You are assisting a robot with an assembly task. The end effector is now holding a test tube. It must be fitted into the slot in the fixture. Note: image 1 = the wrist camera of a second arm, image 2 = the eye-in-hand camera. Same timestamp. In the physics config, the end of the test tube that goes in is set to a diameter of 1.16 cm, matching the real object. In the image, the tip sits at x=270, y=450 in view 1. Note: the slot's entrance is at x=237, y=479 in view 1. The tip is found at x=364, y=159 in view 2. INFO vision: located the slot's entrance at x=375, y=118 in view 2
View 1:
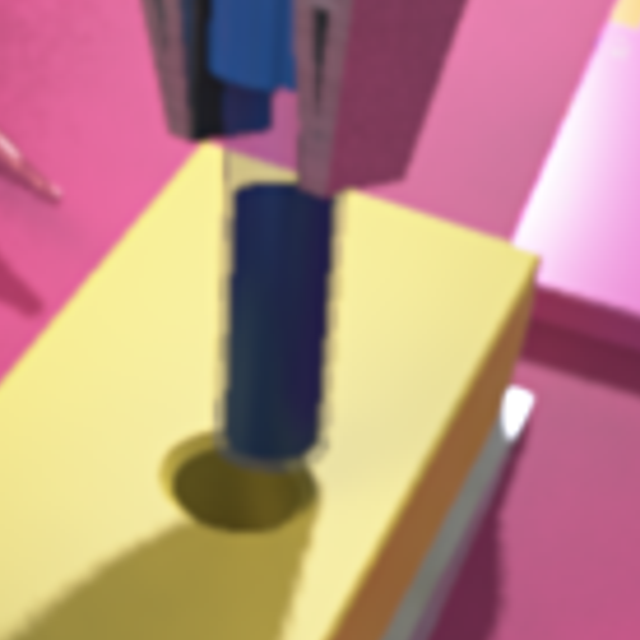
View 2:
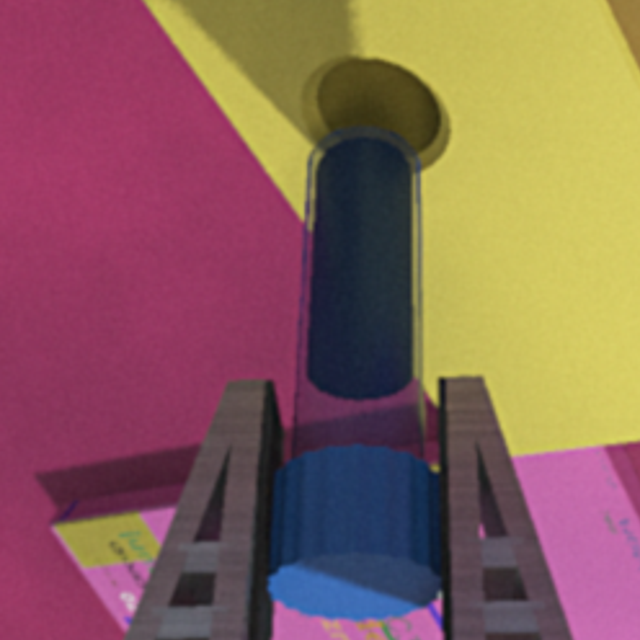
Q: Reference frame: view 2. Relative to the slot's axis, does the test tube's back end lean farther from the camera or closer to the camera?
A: farther
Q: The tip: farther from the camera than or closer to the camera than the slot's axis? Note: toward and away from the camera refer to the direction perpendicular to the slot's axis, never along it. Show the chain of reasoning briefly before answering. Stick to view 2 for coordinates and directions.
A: View 2: tip at x=364, y=159, slot at x=375, y=118
View 1: tip at x=270, y=450, slot at x=237, y=479
Let g be the gap along the axis, d the offset away from view 2's camera, and s the offset to the right in view 2
s ≈ 0.6 mm
In view 2 it looks 4.3 mm out along the axis: 0.67 g + 0.74 d = 4.3
In view 1 it looks 2.9 mm across the axis (right is positive): 0.91 d - 0.42 s = 2.9
Solving: g = 2.6 mm, d = 3.5 mm
=> farther
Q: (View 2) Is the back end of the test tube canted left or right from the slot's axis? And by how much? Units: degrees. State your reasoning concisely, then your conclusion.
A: Tip at x=364, y=159
30 mm back along its center line: x=359, y=418
If it were straight, that would be at x=272, y=383
The difference has a component of 94.2 px right
At about 11.4 px/mm, that's 94.2 / 11.4 = 8.3 mm
Its back end leans asin(8.3 / 30) = 16° that way, so its tip points left
=> 16° right
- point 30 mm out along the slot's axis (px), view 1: x=267, y=220
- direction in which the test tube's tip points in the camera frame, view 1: [-0.07, 0.83, 0.55]
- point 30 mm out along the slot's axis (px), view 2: x=284, y=335
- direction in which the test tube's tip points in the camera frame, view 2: [-0.02, -0.80, 0.60]
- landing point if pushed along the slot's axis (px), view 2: x=370, y=143
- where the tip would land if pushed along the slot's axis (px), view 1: x=268, y=470
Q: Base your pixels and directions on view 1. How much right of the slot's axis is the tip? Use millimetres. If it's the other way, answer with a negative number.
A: 2.9
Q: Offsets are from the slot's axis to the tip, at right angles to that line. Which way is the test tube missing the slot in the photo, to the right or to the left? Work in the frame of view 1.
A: It's missing it to the right.
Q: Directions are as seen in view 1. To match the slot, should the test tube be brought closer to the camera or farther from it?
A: Closer
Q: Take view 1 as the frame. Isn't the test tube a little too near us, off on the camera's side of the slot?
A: No
